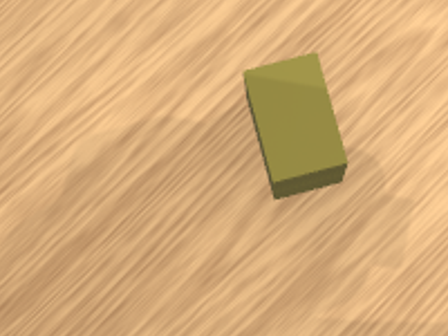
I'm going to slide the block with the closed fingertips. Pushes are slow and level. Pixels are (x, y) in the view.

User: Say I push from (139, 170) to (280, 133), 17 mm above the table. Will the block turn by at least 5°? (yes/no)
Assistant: no

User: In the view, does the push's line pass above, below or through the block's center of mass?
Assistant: Through it

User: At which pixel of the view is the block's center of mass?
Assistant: (294, 129)
